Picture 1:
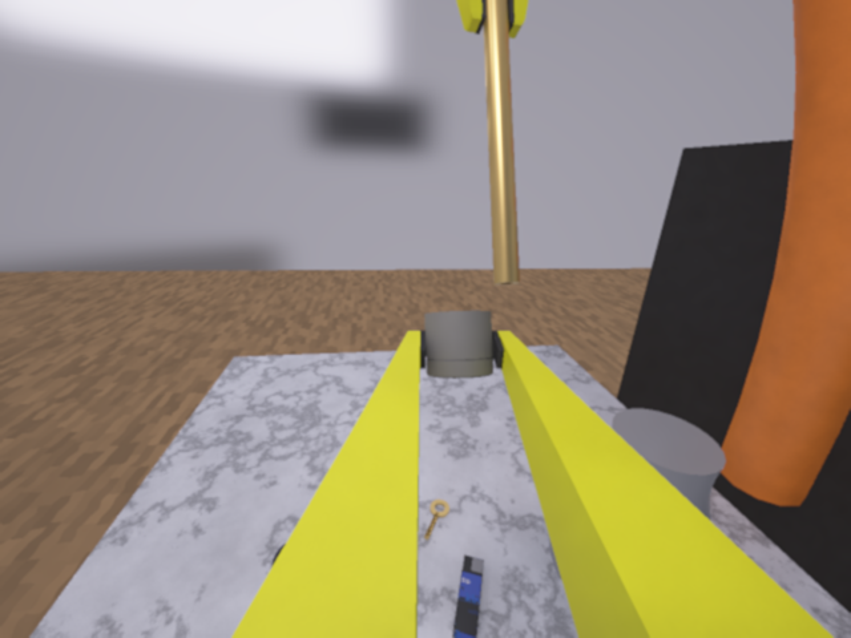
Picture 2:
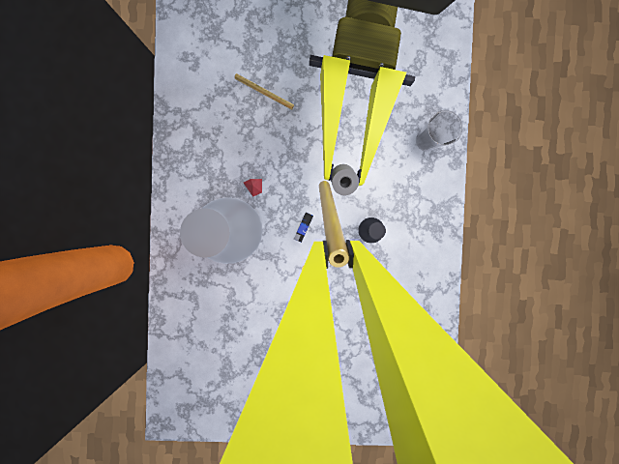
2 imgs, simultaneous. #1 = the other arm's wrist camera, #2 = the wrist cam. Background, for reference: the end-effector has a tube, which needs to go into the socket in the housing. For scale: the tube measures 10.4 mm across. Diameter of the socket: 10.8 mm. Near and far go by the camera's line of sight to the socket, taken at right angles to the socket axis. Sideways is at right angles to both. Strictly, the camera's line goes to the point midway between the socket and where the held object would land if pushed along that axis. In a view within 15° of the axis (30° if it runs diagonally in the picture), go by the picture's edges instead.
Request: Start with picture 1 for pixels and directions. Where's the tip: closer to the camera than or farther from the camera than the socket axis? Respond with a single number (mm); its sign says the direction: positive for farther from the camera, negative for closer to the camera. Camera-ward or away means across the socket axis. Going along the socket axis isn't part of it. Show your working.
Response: Picture 1: tip at [506, 283], socket at [457, 312]
Picture 2: tip at [324, 186], socket at [345, 182]
Let g be the gap along the axis, d the offset away from picture 1's camera, and s the offset to the right in picture 1
s ≈ 19.8 mm
In picture 1 it looks 11.2 mm out along the axis: 1.0 g - 0.05 d = 11.2
In picture 2 it looks -18.6 mm across the axis (right is positive): -0.74 d - 0.68 s = -18.6
Solving: g = 11.5 mm, d = 6.9 mm
Final answer: +6.9
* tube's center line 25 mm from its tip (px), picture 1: [504, 222]
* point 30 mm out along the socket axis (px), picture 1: [455, 237]
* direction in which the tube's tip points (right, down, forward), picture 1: [0.03, 1.00, -0.05]
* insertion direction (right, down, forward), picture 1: [0.03, 1.00, -0.05]
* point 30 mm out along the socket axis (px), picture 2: [350, 192]
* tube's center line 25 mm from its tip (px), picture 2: [326, 194]
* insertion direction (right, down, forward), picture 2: [0.00, -0.44, 0.90]
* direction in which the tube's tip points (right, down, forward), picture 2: [0.00, -0.44, 0.90]
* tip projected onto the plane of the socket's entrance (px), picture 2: [323, 182]
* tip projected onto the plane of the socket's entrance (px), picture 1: [508, 311]
